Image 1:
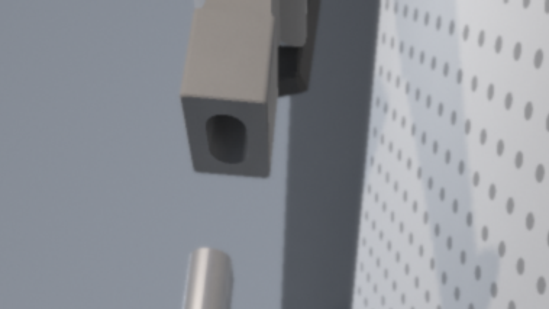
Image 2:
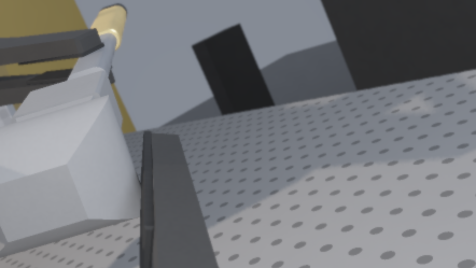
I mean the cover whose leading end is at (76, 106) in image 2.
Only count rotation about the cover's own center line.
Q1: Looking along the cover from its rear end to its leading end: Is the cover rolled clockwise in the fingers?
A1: no

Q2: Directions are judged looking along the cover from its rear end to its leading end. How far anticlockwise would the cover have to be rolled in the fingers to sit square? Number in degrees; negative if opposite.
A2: -21.2

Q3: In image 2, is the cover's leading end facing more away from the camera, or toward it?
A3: away

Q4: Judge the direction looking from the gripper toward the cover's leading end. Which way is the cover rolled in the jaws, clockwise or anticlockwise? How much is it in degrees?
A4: anticlockwise, 21.2°

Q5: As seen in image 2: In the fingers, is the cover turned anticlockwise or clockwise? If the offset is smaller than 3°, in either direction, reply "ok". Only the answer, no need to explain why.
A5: anticlockwise
